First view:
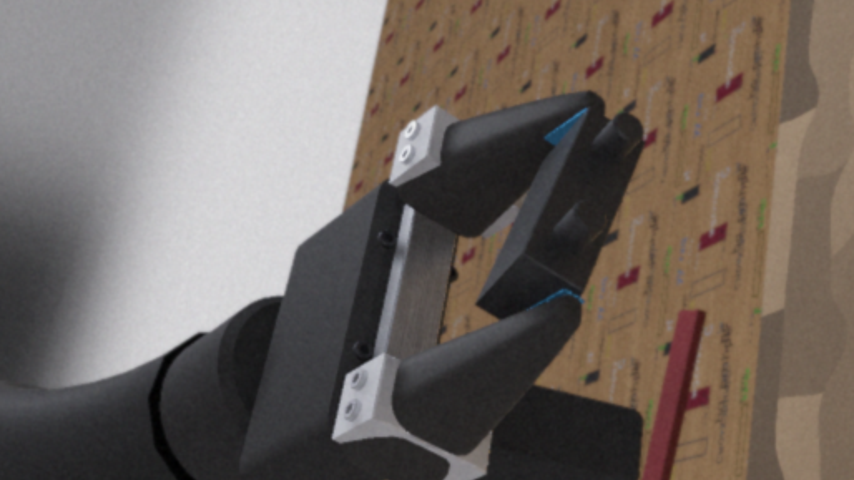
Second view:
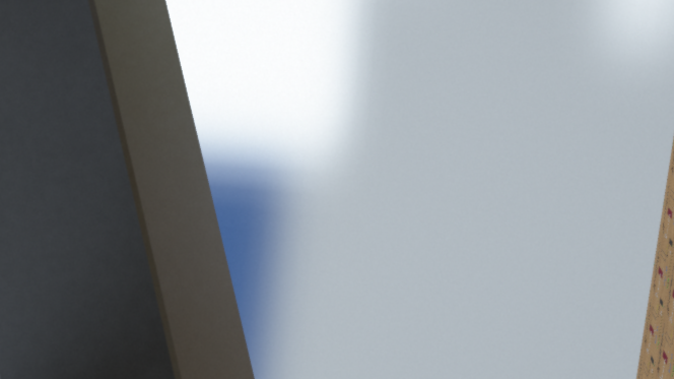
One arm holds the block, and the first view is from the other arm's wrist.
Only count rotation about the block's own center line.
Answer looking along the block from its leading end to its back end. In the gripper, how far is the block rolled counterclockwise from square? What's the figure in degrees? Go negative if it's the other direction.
-13.5

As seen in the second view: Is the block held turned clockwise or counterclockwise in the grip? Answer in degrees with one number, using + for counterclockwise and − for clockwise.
13.5

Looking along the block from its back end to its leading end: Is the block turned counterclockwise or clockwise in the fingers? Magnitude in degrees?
counterclockwise, 13.5 degrees
